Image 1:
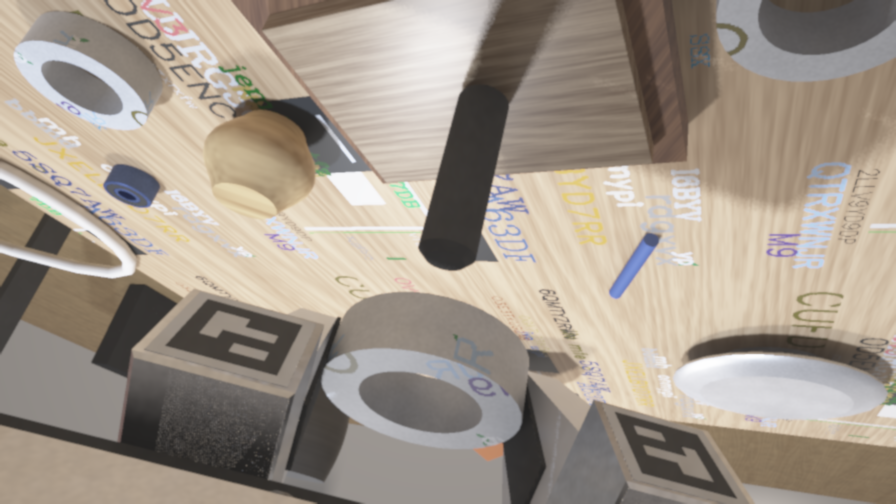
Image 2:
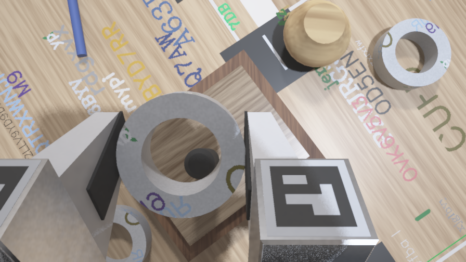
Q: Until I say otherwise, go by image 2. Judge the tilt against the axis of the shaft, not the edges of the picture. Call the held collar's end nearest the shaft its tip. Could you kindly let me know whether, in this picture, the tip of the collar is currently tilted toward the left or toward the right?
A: The tip is tilted toward the left.
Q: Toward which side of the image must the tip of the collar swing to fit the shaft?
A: Right
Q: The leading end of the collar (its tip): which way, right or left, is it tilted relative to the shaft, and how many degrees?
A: Left, 2°
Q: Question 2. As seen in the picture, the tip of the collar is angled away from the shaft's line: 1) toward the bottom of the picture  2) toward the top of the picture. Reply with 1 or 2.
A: 2
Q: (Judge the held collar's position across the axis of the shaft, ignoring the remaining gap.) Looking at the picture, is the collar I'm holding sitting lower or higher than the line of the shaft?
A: higher
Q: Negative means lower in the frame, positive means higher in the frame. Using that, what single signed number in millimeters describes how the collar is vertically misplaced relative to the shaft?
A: +6 mm
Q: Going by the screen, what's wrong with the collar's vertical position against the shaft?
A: It's high
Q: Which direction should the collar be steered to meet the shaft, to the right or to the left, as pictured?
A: It should be steered to the right.
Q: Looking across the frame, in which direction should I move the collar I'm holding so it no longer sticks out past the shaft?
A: To the right.
